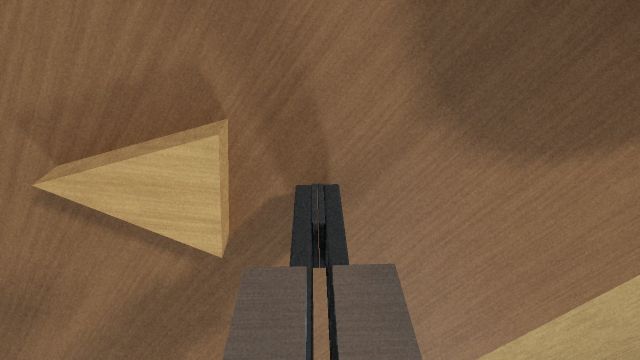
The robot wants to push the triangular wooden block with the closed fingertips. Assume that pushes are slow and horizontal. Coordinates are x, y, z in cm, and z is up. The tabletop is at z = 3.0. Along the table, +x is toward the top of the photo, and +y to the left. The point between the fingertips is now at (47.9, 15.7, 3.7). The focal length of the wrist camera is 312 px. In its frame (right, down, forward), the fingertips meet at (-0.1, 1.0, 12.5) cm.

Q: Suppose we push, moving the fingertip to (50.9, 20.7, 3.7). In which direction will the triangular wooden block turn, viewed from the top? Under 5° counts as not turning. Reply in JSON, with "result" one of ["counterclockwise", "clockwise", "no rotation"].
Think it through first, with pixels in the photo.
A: The push goes from (317, 205) to (172, 141).
In the photo, it goes mostly left.
The center of mass is at (167, 188).
The push's line passes above the center of mass.
Pushing left, above the center of mass, turns it counterclockwise.
Answer: {"result": "counterclockwise"}

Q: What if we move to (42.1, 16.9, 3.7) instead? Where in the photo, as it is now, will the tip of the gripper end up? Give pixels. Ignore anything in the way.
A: (294, 297)

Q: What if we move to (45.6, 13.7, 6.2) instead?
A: (371, 293)

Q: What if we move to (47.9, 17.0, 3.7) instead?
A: (284, 206)

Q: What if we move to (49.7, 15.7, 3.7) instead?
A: (317, 167)
